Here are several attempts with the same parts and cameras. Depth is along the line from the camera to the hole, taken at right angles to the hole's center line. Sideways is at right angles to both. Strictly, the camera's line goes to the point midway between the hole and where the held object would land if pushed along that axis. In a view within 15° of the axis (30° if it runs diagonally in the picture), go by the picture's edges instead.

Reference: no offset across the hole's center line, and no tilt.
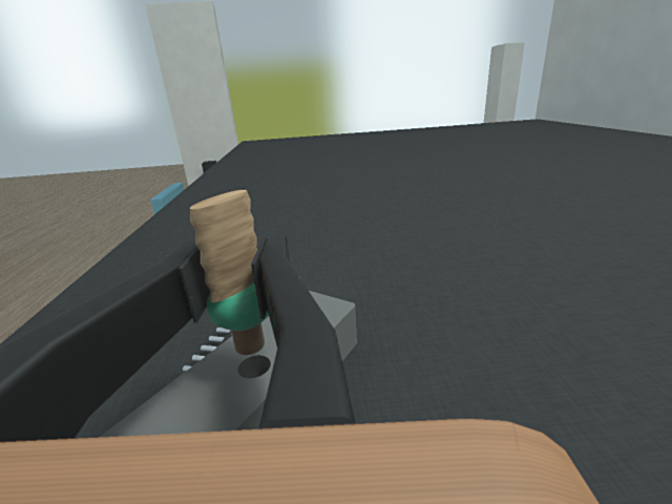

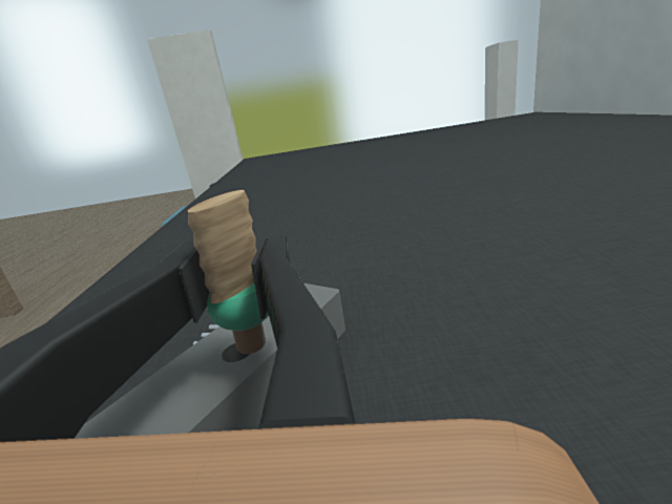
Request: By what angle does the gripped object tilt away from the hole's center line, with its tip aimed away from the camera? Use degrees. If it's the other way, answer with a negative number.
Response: 5
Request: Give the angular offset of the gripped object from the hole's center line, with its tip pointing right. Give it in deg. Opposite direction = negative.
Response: -2
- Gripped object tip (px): (251, 344)
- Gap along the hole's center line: 6.1 mm
